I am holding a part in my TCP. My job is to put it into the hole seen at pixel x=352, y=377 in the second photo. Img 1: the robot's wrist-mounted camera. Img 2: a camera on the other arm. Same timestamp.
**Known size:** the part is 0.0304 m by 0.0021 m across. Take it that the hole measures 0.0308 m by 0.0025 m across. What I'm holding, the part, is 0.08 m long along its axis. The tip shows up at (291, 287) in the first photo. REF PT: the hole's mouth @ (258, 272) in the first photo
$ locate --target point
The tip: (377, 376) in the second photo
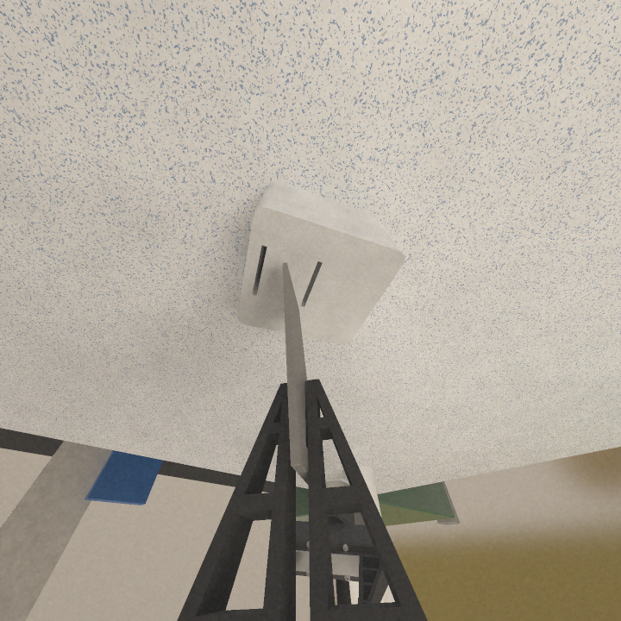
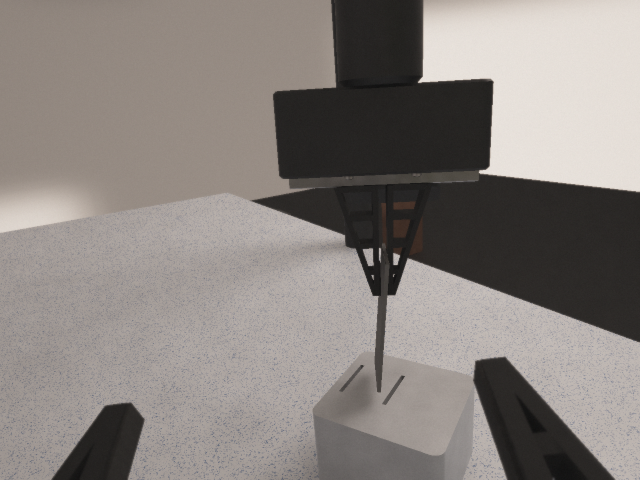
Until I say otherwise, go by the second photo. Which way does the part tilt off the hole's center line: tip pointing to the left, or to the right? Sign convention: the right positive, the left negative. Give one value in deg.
-5

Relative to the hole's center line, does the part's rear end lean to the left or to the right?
Right

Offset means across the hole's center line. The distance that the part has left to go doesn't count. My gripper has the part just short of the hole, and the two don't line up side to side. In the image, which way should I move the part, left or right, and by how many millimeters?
Left, 15.7 mm

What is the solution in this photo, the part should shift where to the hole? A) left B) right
A

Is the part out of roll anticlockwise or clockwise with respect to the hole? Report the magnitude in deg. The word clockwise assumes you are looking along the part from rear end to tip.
Anticlockwise, 27 degrees

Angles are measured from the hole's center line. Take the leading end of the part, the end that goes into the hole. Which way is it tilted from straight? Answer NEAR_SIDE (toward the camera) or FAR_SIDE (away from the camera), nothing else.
FAR_SIDE

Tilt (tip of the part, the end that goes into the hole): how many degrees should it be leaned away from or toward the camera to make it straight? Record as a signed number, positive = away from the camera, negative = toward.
-2°

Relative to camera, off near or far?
Near

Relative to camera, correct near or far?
Far
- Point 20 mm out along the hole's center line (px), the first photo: (252, 296)
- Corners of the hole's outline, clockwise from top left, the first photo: (261, 245), (267, 246), (256, 295), (252, 294)
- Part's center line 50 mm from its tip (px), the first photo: (298, 373)
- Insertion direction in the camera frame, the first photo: [-0.02, -0.66, 0.75]
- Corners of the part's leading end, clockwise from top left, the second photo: (374, 361), (377, 361), (380, 392), (377, 392)
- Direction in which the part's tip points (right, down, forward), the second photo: [-0.01, 0.94, 0.34]
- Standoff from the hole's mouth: 6.3 mm
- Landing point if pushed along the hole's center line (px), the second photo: (377, 384)
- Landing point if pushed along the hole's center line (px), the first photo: (291, 281)
